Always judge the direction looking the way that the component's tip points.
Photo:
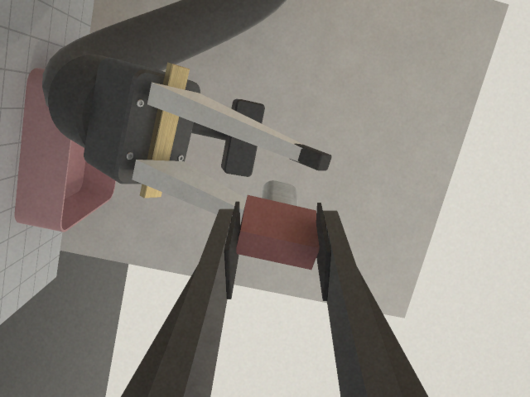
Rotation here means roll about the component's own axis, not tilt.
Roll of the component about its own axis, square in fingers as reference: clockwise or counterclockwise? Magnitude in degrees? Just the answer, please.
clockwise, 13°
